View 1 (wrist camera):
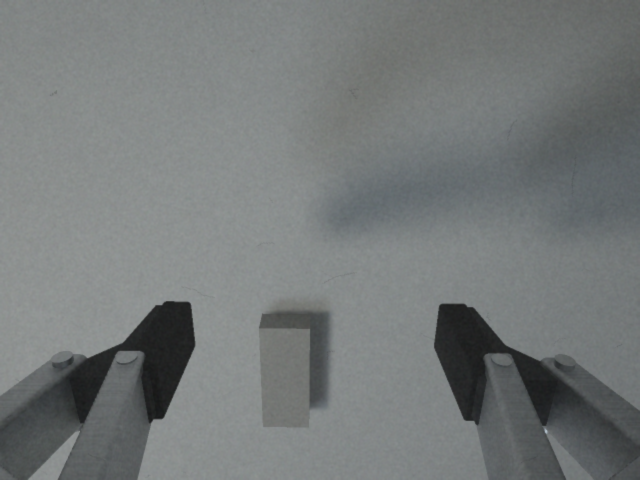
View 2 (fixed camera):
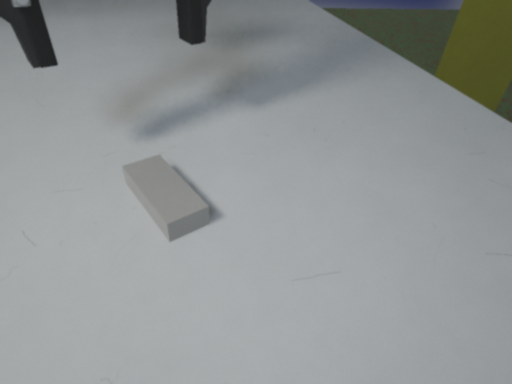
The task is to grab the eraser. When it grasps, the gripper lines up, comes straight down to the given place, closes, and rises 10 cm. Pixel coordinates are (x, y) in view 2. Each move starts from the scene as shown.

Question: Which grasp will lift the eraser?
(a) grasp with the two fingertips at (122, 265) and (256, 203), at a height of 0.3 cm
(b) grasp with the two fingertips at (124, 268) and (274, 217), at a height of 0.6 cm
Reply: (a)

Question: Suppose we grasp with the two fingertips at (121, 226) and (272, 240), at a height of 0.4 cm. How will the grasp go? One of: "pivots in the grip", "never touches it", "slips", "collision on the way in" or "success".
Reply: slips

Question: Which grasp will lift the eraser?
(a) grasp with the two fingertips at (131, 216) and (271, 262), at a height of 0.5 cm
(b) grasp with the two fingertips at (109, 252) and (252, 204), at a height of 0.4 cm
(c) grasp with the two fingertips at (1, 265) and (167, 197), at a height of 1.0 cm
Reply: (b)

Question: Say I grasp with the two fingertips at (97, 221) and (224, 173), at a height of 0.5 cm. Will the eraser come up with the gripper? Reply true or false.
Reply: true

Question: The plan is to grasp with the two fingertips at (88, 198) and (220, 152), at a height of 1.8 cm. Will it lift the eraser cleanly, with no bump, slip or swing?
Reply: No.

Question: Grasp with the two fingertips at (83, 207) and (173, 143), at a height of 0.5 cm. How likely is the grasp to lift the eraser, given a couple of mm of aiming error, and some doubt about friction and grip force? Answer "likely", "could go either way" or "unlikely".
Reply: could go either way
